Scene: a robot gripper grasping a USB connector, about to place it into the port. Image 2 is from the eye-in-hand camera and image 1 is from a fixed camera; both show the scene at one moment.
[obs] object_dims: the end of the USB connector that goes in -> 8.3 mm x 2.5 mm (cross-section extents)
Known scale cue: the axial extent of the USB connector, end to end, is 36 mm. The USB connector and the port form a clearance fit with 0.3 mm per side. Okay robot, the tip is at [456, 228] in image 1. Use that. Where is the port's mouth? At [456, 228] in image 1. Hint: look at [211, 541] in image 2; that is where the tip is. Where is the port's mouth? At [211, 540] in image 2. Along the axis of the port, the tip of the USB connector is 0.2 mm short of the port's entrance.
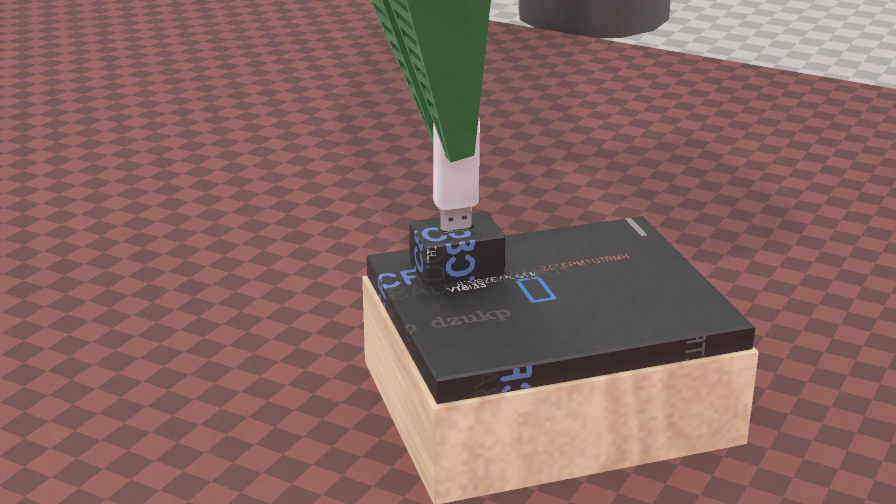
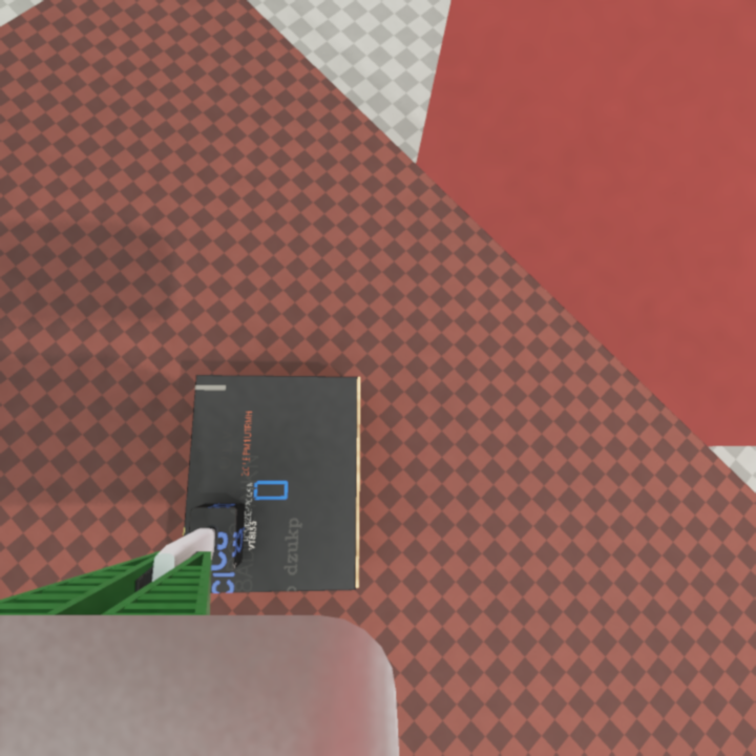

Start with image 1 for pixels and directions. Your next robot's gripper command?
It's lined up and straight, so push it straight in.
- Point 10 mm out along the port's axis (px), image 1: [457, 193]
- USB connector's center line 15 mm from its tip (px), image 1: [456, 175]
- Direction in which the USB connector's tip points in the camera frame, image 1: [0.00, 0.89, 0.46]
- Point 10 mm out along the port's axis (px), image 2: [200, 547]
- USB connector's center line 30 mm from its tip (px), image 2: [172, 566]
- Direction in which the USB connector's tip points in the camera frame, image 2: [-0.06, 0.17, 0.98]
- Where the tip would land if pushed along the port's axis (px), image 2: [211, 541]
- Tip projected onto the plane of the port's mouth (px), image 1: [456, 228]

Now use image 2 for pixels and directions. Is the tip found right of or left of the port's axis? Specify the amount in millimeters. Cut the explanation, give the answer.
Right, 0.1 mm
